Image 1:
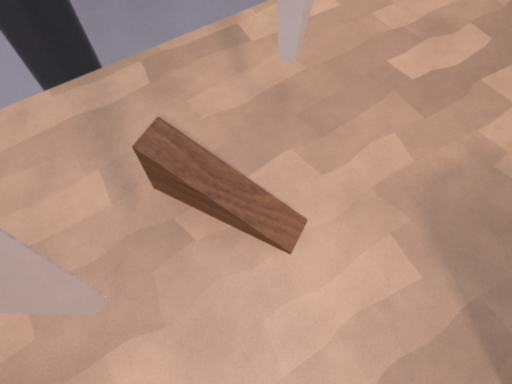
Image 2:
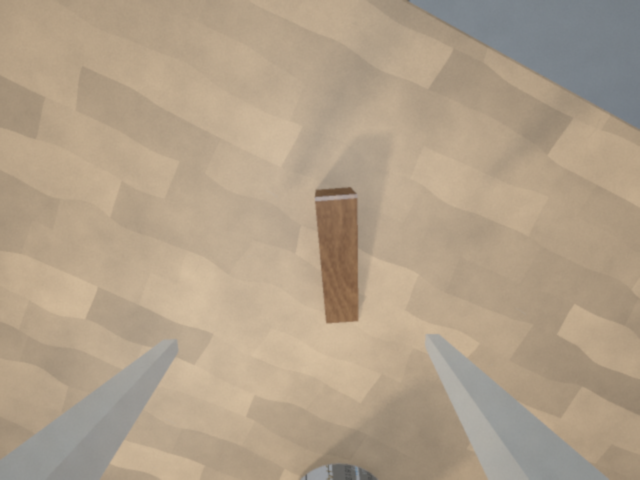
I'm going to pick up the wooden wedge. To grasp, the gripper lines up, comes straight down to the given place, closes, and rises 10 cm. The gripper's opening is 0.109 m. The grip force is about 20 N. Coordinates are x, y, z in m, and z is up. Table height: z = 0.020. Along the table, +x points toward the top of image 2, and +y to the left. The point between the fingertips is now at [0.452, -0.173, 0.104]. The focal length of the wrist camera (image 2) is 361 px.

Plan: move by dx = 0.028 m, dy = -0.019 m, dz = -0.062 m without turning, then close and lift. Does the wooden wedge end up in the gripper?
Yes.

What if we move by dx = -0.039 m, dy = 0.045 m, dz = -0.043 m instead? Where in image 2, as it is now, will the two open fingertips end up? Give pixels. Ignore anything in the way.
[134, 366] and [321, 362]

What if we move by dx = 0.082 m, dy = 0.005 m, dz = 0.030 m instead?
[101, 153] and [454, 145]

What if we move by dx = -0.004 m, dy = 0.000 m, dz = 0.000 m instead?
[178, 353] and [424, 347]

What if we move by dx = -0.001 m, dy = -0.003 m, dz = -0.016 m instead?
[196, 330] and [421, 326]
